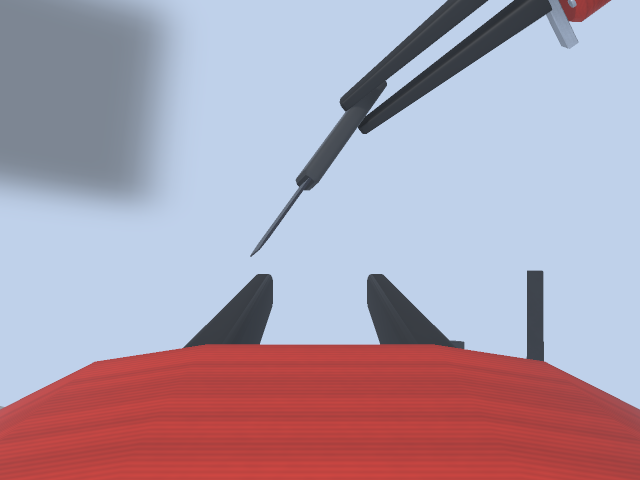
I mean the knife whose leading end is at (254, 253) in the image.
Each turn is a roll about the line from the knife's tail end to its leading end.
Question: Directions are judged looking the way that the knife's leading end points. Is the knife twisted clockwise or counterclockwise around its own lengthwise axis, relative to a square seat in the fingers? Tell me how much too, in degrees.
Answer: 17° clockwise
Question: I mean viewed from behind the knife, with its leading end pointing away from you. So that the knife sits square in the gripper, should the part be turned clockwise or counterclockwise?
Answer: counterclockwise
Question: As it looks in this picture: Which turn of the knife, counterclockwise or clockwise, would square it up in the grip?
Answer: clockwise
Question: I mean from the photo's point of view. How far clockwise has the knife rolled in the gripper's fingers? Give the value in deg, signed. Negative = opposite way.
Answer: -17
